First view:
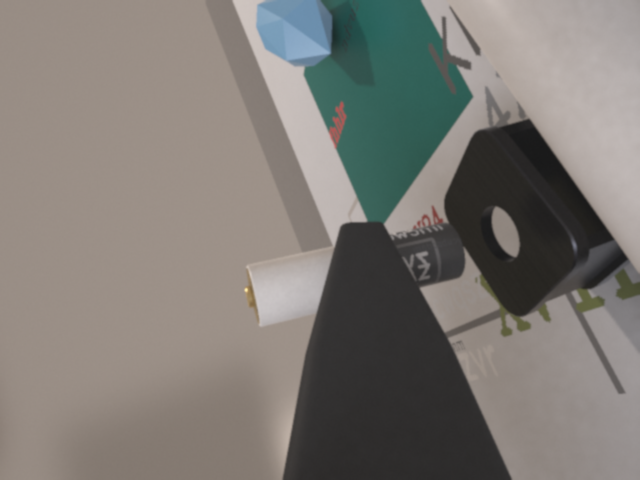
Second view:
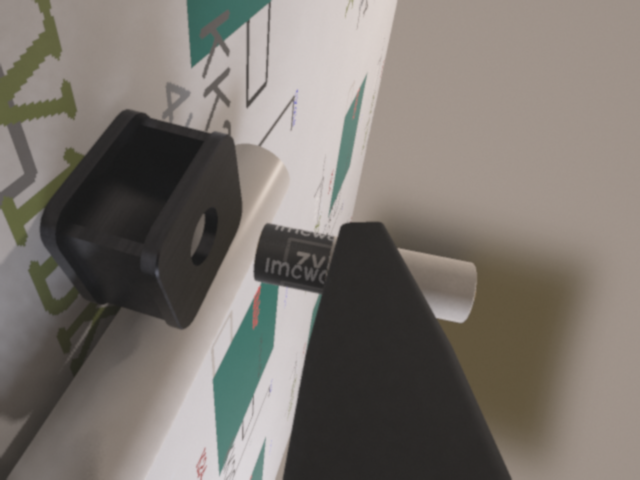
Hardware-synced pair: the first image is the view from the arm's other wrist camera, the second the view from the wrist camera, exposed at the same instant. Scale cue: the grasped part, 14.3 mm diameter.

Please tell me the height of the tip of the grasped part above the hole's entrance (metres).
0.014

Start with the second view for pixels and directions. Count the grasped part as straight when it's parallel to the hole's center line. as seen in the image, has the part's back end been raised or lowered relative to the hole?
it's been raised.

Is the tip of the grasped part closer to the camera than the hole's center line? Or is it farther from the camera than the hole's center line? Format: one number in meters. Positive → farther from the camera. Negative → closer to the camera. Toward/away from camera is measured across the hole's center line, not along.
0.000

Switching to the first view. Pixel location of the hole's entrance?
x=499, y=234

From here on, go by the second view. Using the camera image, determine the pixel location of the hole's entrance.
x=205, y=236

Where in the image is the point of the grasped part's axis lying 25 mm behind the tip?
x=362, y=272

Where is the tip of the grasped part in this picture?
x=260, y=251

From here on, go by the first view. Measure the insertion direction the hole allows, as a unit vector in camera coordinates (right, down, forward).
[0.92, -0.30, 0.24]

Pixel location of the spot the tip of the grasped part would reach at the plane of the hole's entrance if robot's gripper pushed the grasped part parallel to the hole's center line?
x=498, y=233

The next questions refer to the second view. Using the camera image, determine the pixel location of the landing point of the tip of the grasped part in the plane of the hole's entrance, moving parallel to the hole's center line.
x=205, y=236

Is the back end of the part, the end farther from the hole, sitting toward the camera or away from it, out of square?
Away from it

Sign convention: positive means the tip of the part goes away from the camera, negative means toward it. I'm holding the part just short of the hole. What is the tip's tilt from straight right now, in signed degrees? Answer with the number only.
-4

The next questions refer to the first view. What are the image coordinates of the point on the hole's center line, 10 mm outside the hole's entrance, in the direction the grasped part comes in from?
x=465, y=245

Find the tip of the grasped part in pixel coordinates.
x=451, y=250

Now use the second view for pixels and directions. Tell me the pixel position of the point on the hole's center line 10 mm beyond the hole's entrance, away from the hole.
x=243, y=247

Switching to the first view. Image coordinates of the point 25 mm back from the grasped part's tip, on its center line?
x=356, y=272

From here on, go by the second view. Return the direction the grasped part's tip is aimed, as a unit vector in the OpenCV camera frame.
[-0.98, -0.19, 0.05]

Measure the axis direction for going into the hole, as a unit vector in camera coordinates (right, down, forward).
[-0.96, -0.26, 0.12]
